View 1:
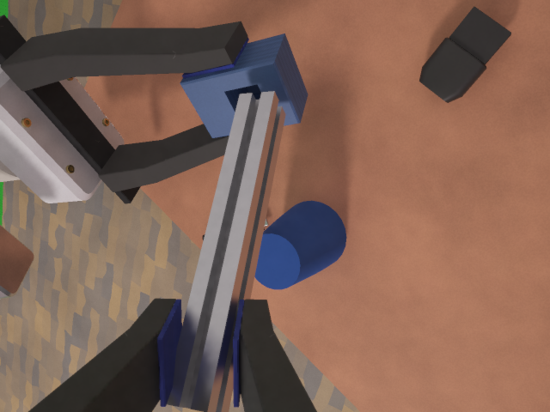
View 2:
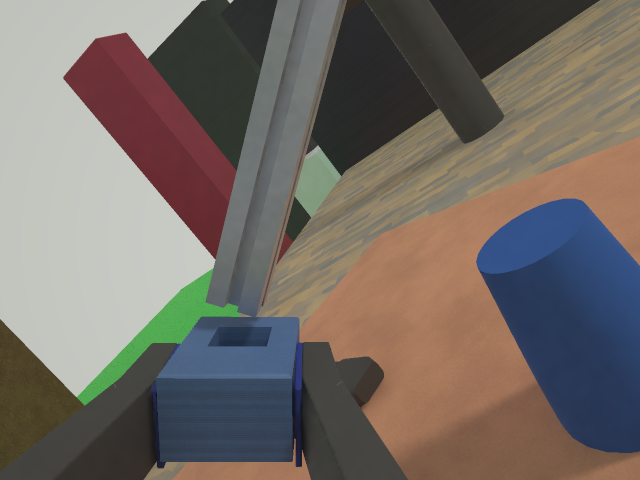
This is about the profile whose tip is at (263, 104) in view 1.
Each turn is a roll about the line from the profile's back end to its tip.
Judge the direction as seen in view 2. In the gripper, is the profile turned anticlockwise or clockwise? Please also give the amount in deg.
Anticlockwise, 19°

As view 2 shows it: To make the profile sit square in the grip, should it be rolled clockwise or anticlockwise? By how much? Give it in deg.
Clockwise, 19°

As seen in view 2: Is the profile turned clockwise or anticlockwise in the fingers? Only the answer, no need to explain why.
Anticlockwise
